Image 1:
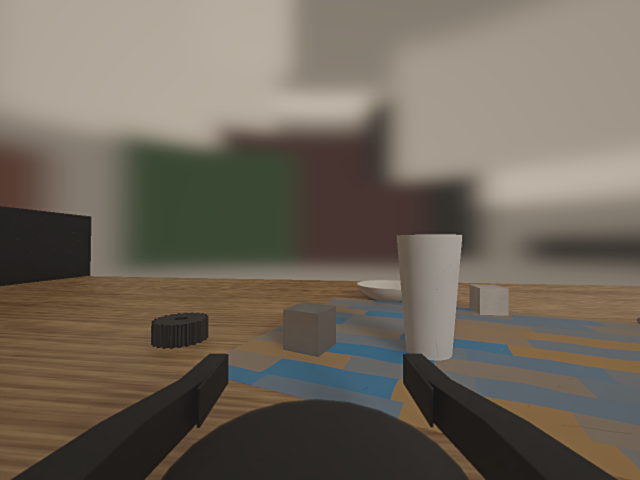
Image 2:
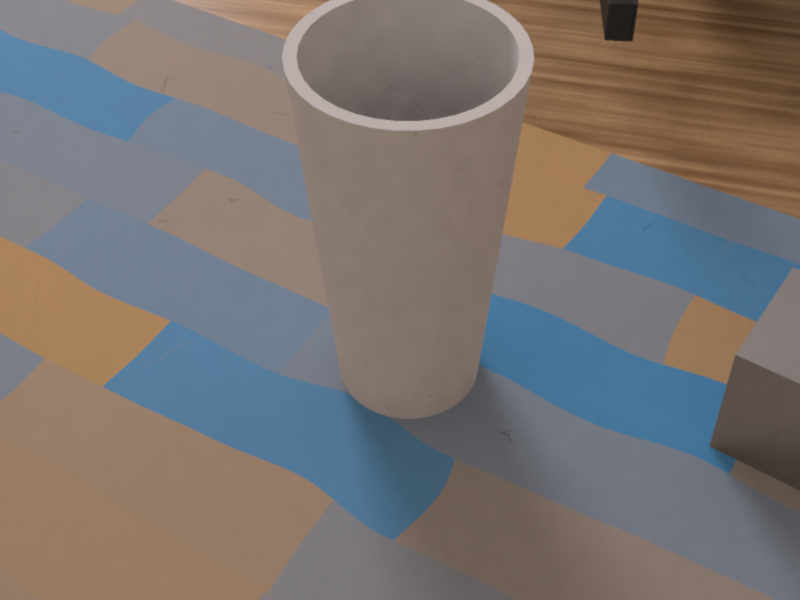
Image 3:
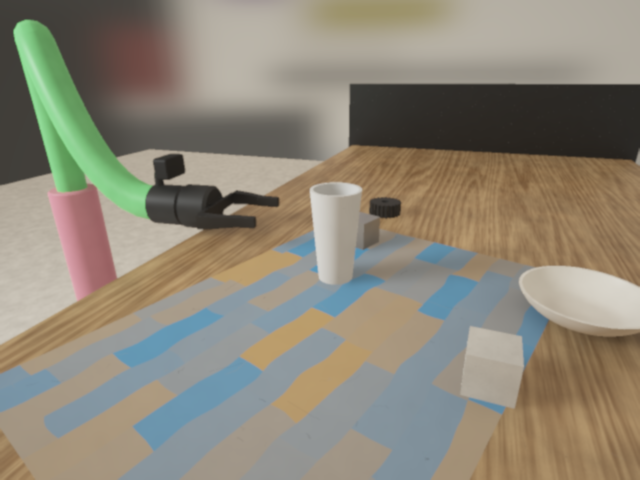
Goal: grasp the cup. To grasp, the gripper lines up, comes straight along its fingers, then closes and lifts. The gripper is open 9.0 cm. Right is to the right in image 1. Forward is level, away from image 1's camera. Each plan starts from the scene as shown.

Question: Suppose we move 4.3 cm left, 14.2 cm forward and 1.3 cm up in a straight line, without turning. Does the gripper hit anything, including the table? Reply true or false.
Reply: false

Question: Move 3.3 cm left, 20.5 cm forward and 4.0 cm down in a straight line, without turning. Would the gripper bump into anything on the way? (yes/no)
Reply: yes

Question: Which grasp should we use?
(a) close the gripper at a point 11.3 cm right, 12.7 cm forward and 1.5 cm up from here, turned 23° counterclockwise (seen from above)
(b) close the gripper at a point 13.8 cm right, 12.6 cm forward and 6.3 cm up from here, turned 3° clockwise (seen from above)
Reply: (a)
